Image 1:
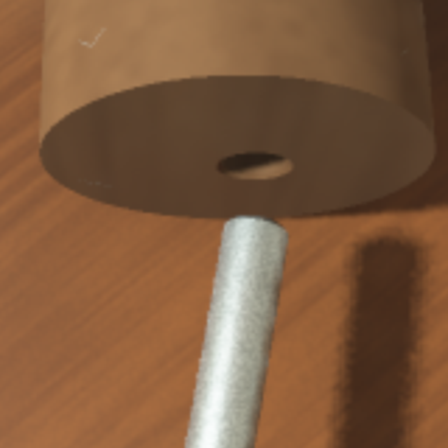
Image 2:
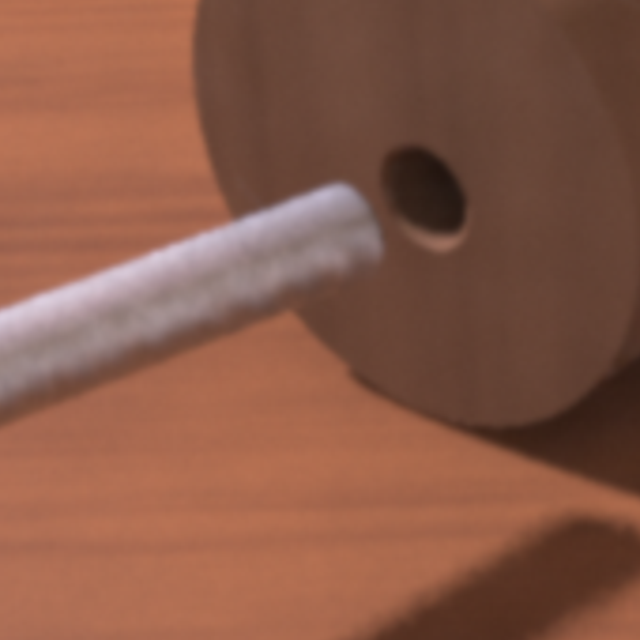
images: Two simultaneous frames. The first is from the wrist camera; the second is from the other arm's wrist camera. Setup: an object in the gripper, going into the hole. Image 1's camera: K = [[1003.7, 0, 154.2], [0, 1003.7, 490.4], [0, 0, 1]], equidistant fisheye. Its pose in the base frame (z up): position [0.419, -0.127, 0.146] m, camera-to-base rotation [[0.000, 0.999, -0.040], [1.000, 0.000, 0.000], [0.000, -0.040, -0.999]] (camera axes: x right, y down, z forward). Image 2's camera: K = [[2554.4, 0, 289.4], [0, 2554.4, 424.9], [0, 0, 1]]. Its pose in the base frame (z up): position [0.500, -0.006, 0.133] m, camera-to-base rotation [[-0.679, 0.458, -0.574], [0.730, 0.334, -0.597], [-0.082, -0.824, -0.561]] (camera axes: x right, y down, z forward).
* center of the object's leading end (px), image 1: (257, 225)
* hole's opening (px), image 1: (254, 166)
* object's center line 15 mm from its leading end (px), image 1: (235, 356)
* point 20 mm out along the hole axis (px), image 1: (258, 341)
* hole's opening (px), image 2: (423, 197)
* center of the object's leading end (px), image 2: (358, 229)
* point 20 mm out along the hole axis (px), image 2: (235, 315)
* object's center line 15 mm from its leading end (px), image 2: (187, 296)
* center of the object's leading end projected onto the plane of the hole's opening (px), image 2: (424, 189)
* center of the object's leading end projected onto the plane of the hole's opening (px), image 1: (256, 164)
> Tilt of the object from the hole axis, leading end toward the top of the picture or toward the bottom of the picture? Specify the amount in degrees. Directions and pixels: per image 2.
9 degrees down
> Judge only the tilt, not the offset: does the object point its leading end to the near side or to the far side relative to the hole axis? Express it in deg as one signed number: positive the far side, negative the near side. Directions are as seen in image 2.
-6
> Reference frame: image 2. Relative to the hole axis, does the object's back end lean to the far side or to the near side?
far side
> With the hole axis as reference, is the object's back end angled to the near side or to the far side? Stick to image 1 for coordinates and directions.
near side
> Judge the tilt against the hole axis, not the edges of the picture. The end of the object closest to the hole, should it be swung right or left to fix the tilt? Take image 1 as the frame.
It should be swung left.
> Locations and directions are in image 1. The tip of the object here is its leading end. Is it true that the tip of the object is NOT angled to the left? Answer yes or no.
yes
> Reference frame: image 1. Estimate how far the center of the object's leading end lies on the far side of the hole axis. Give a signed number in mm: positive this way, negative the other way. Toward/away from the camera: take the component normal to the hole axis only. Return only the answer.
-0.7
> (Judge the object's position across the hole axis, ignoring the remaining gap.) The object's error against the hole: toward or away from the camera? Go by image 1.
Toward
